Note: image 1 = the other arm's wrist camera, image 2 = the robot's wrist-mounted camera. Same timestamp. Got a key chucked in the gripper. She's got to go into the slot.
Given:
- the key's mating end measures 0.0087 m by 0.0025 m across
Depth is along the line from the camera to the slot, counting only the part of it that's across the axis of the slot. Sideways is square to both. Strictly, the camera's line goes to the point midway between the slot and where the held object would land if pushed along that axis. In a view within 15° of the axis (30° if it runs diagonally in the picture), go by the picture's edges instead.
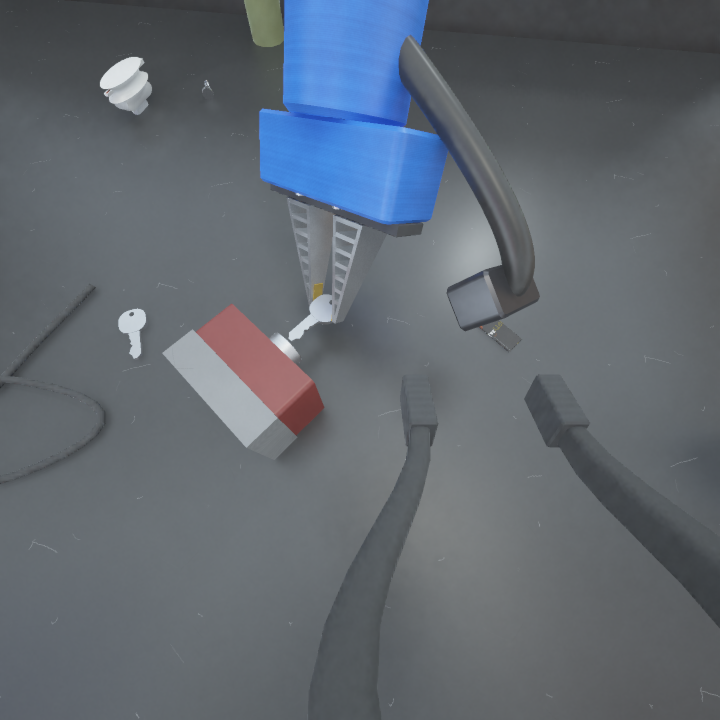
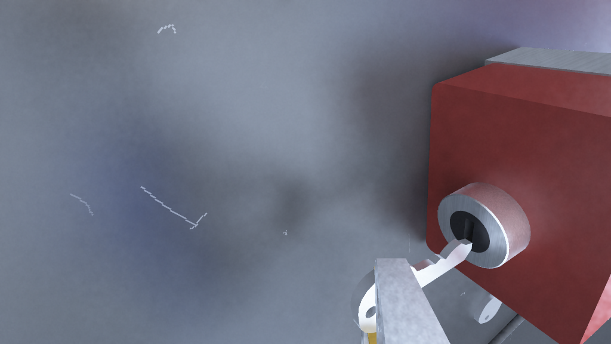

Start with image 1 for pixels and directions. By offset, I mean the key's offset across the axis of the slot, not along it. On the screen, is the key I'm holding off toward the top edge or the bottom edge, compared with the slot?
top

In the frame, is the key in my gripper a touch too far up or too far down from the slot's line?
up

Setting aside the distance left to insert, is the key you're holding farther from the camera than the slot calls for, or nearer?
Nearer

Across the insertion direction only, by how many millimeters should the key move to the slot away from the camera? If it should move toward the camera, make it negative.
+1.6 mm

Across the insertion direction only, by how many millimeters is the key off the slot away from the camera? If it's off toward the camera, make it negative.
-1.6 mm
